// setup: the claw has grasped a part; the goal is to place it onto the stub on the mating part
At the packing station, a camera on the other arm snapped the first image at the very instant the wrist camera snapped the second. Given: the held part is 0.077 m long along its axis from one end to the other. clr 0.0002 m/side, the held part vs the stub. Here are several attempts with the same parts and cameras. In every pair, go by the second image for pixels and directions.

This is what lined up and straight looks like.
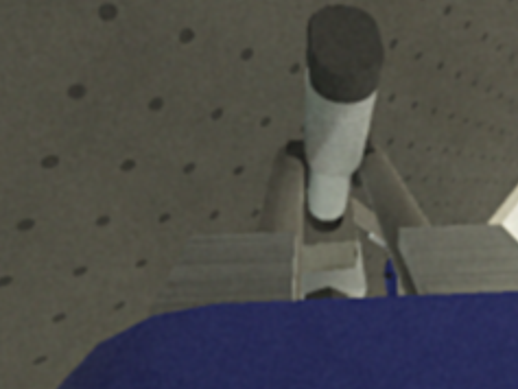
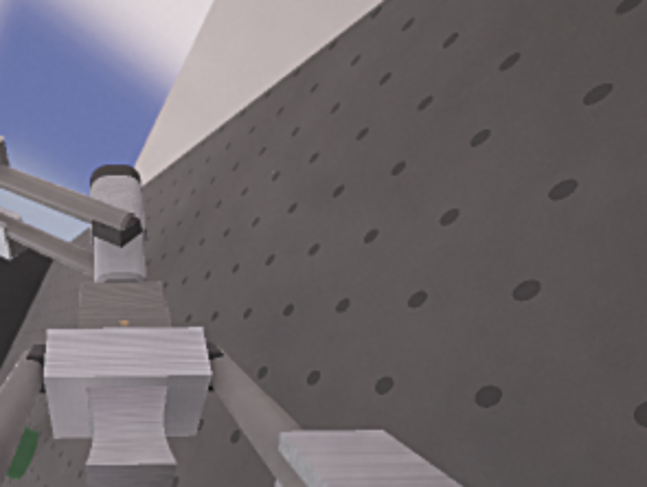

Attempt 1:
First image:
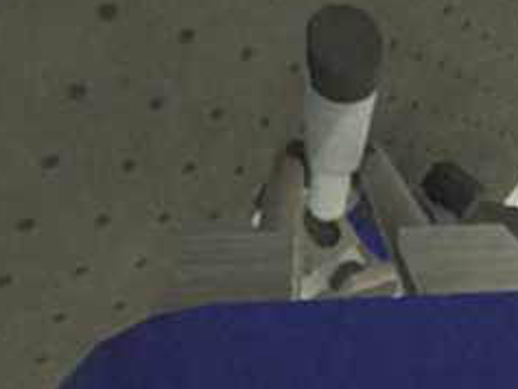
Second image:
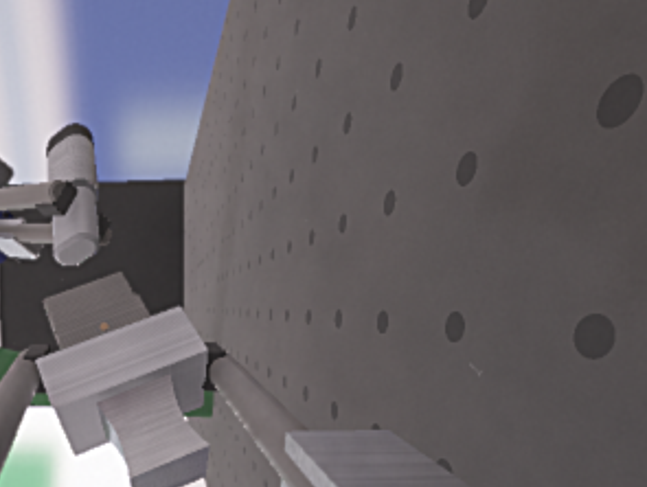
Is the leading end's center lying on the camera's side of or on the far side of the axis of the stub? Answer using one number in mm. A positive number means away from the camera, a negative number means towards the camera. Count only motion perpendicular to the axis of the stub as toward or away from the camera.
-2.7
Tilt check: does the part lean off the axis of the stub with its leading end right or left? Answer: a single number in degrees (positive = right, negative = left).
-15.7
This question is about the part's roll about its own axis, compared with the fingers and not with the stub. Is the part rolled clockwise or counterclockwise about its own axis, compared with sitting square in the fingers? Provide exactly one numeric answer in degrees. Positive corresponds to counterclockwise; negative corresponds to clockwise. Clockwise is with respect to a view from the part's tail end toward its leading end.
+7.2
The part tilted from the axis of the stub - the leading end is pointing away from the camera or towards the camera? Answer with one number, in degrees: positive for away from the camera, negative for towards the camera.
+2.8
